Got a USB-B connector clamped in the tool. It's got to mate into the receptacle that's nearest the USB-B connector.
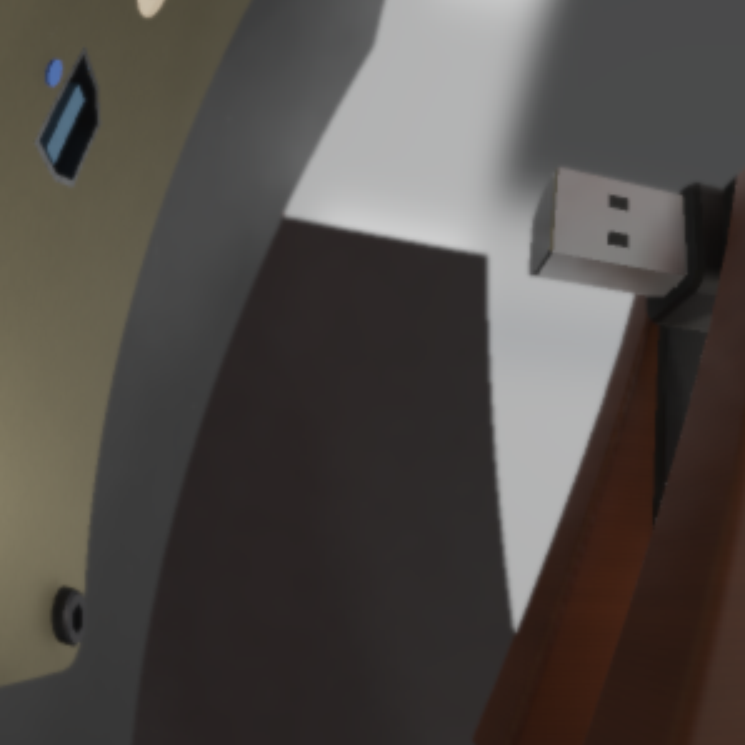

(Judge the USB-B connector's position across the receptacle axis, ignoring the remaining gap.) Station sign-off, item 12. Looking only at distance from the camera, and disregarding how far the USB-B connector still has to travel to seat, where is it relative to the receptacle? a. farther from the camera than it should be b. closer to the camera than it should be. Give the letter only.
a
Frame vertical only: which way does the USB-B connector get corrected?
Toward the top
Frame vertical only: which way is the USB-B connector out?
Toward the bottom
